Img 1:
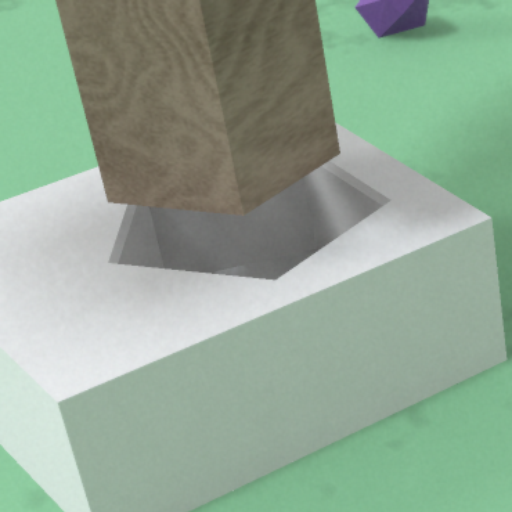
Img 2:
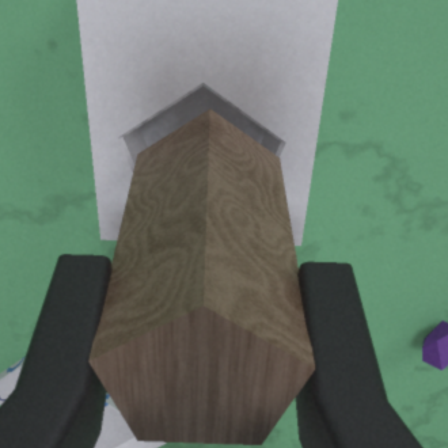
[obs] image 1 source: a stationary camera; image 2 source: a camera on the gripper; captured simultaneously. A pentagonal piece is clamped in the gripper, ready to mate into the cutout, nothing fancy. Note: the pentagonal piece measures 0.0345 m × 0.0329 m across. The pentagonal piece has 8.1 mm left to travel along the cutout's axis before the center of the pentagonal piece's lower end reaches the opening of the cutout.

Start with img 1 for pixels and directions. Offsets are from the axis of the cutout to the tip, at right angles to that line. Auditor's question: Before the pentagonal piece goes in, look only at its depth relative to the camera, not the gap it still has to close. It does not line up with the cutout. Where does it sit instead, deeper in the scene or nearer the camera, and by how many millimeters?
Deeper in the scene, 1 mm
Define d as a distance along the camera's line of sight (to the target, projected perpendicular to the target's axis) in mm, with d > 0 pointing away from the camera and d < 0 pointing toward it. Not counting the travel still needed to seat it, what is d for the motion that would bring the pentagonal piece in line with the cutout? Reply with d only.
-1
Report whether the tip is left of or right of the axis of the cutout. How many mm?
2 mm left
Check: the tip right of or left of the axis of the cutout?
Left
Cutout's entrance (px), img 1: (243, 210)
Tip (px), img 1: (218, 161)
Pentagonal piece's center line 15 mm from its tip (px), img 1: (199, 67)
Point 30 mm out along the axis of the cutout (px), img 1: (204, 23)
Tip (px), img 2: (208, 175)
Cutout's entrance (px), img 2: (201, 163)
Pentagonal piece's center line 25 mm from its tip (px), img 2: (206, 237)
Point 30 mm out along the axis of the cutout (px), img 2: (198, 234)
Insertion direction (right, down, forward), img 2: [0.02, -0.57, 0.82]
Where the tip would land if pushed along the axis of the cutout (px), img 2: (208, 159)
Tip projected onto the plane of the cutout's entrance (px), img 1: (229, 209)
